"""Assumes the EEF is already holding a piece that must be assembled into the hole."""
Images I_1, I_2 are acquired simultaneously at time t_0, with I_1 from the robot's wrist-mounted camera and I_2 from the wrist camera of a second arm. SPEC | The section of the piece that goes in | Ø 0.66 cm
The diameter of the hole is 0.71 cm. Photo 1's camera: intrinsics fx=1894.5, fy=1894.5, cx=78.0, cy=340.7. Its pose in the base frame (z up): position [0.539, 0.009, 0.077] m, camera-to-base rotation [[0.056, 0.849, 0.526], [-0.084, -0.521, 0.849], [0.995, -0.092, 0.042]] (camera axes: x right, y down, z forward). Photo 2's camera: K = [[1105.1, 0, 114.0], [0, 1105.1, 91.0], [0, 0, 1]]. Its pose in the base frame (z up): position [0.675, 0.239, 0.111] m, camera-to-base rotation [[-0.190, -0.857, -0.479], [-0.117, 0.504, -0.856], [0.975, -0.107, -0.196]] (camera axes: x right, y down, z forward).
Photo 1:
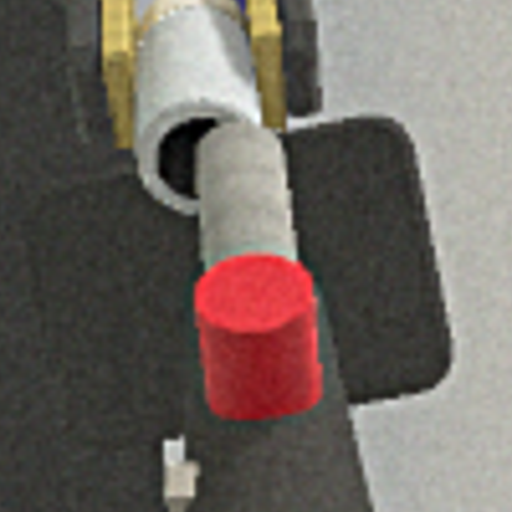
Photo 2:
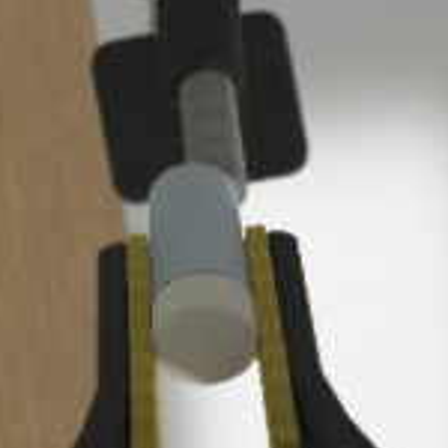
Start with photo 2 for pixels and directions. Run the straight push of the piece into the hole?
Not yet. Swing the piece's back end 11.7° further from the camera, pivoting on its leading end. Shift the piece 2.9 mm to the left and 0.5 mm nearer to the camera. Then push it straight in.
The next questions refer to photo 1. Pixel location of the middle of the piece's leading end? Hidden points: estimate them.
(238, 154)
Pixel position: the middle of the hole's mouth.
(201, 159)
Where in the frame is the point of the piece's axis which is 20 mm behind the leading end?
(257, 333)
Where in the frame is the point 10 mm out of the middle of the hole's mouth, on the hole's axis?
(205, 220)
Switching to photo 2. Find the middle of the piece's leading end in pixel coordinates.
(218, 195)
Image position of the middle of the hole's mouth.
(192, 198)
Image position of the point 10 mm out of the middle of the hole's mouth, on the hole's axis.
(188, 150)
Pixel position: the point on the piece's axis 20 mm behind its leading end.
(205, 79)
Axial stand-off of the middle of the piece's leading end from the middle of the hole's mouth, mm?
0.8 mm
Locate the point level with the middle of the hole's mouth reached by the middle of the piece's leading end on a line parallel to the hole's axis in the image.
(219, 199)
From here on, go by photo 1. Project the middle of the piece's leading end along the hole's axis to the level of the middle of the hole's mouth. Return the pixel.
(238, 149)
